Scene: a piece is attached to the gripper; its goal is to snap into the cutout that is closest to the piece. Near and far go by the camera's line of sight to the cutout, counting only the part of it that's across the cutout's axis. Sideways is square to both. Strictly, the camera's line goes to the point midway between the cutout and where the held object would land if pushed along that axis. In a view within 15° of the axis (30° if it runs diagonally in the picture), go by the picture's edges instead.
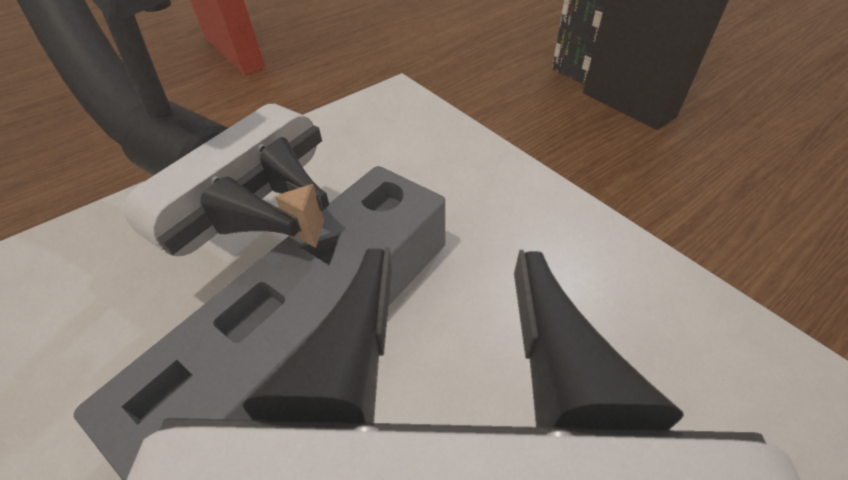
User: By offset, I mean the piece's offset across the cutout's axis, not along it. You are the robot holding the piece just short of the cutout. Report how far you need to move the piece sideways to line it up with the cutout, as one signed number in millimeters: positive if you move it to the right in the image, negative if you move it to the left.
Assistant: +4.5 mm
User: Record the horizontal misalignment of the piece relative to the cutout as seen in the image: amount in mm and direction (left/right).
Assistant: 4.5 mm left
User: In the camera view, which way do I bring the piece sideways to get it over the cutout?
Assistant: To the right
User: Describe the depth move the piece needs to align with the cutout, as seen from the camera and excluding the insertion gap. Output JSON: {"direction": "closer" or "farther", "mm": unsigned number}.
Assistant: {"direction": "closer", "mm": 3.5}
